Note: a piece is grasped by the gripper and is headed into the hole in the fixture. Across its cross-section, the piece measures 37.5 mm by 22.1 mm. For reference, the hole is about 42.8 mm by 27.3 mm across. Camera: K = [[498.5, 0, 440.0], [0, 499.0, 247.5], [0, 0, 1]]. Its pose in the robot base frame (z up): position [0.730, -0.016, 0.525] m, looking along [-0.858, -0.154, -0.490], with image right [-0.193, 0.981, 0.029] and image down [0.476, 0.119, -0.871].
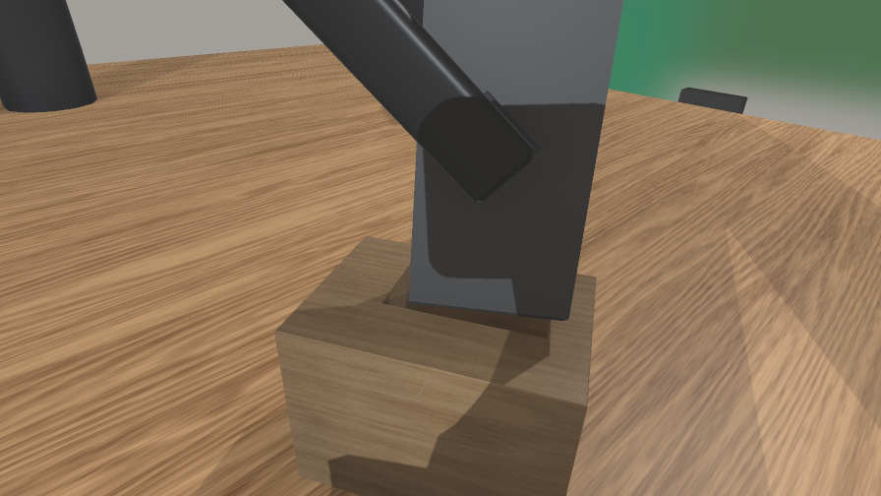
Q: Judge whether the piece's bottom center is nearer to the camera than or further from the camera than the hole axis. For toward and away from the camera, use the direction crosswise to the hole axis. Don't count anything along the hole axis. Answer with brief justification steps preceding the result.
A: Bottom at (488, 295), hole at (473, 291)
Gap along the axis ≈ 4.1 mm
Pushed straight in, it lands at (487, 308)
Its miss has a component of 16.0 px nearer to the camera
Scale that way ≈ 2.16 px/mm
Offset = 16.0 / 2.16 = 7.4 mm
=> nearer
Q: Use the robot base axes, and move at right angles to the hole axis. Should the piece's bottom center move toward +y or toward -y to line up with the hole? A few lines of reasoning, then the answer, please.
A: Move to the right ≈ -3.9 mm, along [-0.08, 1.00, 0.00]
Move further from the camera ≈ 7.4 mm, along [-1.00, -0.08, 0.00]
y: -3.9 × 1.0 + 7.4 × -0.08 = -4.5 mm
=> -y
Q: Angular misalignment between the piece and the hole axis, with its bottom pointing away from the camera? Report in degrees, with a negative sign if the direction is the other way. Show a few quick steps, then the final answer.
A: If it were straight, the piece would be seen about 56° from end-on
It's seen about 66° from end-on
Its back end leans 66 - 56 = 10° further from the camera, so its bottom points nearer to the camera
=> -10
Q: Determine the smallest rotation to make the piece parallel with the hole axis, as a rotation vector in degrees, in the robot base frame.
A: [0, 10, 0]
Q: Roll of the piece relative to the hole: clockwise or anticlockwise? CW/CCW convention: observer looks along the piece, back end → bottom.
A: anticlockwise
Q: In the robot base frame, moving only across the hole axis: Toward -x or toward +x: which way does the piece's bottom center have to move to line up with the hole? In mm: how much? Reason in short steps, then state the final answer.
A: Move to the right ≈ -3.9 mm, along [-0.08, 1.00, 0.00]
Move further from the camera ≈ 7.4 mm, along [-1.00, -0.08, 0.00]
x: -3.9 × -0.08 + 7.4 × -1.0 = -7.1 mm
=> 7.1 mm -x
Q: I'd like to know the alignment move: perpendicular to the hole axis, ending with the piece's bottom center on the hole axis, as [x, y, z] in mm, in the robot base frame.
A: [-7.1, -4.5, 0.0]
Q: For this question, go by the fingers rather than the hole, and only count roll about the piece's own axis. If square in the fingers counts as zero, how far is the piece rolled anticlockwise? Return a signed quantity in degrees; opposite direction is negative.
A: 10
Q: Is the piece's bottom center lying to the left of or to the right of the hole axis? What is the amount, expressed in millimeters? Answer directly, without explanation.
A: 3.9 mm right
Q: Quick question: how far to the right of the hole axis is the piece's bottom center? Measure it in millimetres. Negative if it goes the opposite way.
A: 3.9
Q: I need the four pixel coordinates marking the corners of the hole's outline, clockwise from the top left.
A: (416, 254), (558, 279), (546, 338), (381, 303)
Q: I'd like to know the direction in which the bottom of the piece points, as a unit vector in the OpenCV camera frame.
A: [-0.07, 0.94, 0.33]
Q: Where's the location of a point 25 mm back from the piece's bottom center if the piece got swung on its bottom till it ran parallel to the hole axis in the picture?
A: (496, 205)
